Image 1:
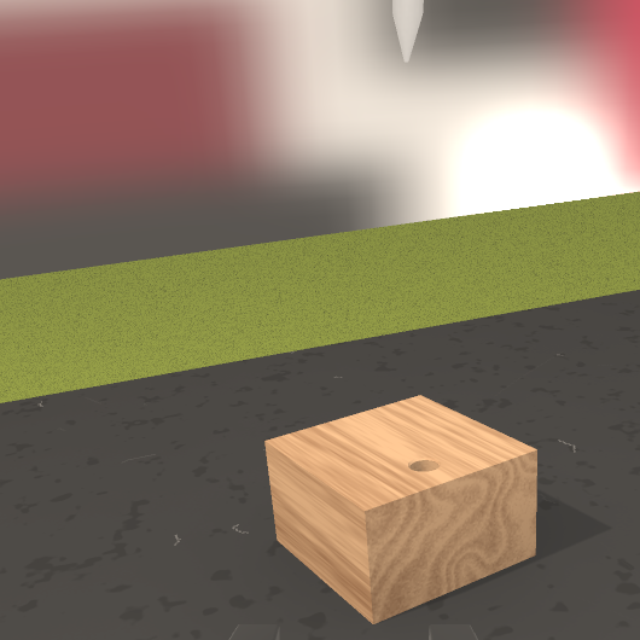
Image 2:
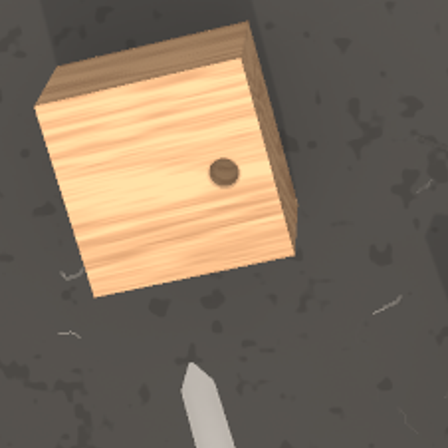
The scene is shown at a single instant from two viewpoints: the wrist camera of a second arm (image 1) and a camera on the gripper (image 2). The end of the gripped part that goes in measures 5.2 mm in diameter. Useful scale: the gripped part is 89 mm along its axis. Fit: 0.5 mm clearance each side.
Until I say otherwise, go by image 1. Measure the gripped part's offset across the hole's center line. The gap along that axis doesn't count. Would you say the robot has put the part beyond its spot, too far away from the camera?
No
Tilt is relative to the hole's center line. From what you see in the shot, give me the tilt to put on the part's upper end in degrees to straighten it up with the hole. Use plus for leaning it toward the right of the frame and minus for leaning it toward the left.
-4°
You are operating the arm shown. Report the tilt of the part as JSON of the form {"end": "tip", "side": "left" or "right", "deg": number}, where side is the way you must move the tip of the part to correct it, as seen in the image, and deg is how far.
{"end": "tip", "side": "right", "deg": 4}
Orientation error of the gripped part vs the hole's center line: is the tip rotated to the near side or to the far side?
Far side
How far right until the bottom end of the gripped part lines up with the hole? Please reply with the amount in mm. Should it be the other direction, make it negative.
0.1
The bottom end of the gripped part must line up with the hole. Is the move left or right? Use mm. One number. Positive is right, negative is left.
0.1
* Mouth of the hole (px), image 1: (424, 464)
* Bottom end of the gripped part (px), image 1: (406, 61)
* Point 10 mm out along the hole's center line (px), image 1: (422, 420)
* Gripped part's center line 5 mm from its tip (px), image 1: (407, 30)
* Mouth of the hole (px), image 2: (223, 173)
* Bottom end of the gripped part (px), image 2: (191, 364)
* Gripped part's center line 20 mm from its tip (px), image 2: (211, 434)
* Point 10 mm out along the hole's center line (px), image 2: (220, 192)
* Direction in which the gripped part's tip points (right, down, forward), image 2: [-0.15, -0.30, 0.94]
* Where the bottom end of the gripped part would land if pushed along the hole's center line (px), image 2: (226, 175)
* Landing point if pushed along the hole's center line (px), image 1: (423, 465)
